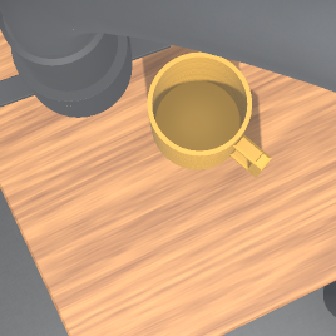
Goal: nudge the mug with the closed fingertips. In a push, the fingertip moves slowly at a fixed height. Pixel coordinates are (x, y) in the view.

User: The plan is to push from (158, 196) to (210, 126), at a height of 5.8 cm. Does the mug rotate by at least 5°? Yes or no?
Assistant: Yes
